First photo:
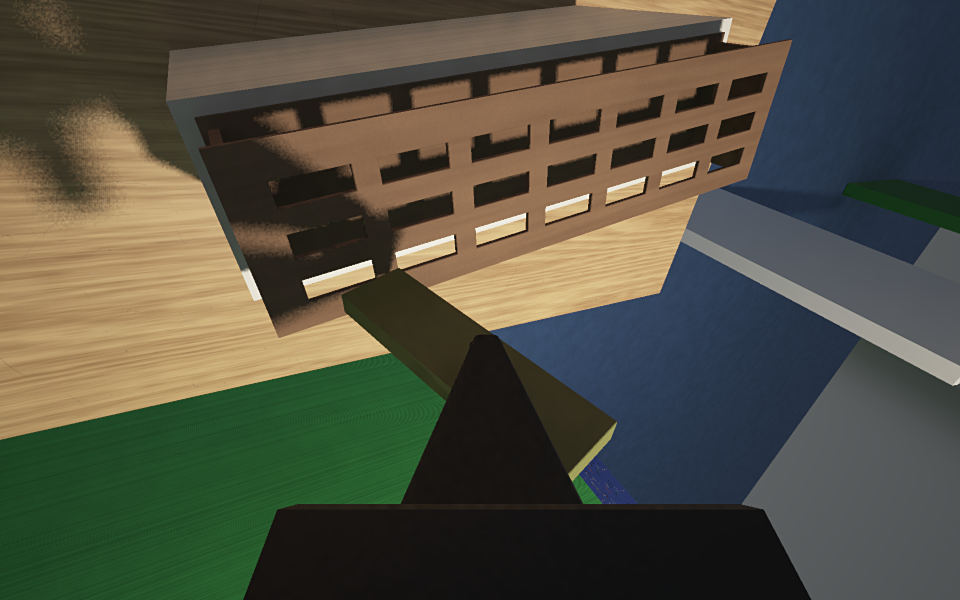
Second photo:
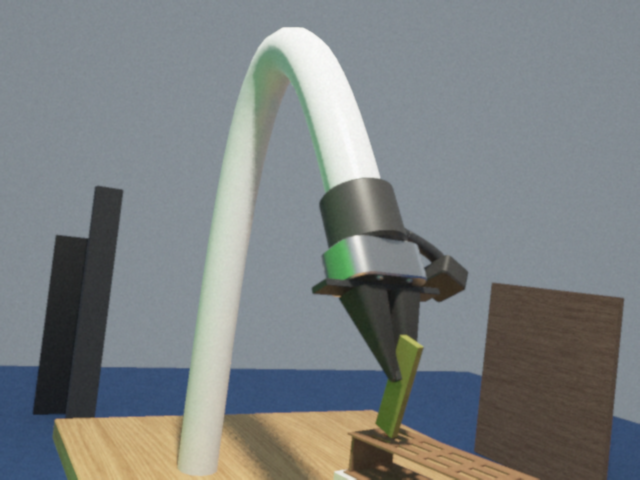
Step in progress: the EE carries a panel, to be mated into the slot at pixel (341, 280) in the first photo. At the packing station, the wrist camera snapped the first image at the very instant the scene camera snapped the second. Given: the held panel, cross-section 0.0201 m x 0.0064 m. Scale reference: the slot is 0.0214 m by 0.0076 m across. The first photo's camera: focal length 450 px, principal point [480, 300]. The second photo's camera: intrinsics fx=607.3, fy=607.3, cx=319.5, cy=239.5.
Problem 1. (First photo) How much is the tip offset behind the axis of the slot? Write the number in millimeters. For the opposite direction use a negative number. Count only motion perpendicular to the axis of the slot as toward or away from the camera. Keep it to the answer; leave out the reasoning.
2.1
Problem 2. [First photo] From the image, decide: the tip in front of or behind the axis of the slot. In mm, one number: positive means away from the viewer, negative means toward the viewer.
2.1
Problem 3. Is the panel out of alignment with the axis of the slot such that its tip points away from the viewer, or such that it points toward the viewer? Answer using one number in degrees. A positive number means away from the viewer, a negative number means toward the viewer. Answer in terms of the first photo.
-8
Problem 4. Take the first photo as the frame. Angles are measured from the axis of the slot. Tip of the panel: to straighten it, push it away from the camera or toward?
Away
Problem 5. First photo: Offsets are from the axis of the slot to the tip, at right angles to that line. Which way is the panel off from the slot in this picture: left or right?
right
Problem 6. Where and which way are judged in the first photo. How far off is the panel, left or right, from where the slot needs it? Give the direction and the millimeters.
6.7 mm right
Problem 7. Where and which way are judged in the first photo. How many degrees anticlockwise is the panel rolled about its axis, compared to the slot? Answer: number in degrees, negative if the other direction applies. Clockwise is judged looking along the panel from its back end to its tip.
-3
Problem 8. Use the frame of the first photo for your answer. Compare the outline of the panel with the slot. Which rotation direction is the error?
Clockwise
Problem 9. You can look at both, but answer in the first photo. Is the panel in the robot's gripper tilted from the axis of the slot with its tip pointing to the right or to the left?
Left
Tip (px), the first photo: [372, 288]
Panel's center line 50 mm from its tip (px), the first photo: [492, 383]
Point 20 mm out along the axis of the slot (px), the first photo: [360, 315]
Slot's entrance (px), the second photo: [378, 438]
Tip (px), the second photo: [385, 430]
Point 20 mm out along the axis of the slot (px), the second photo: [381, 413]
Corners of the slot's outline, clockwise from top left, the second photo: [365, 435], [372, 434], [391, 442], [385, 443]
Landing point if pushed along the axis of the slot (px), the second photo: [384, 441]
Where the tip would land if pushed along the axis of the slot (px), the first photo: [363, 275]
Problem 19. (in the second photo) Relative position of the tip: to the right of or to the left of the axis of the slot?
Right
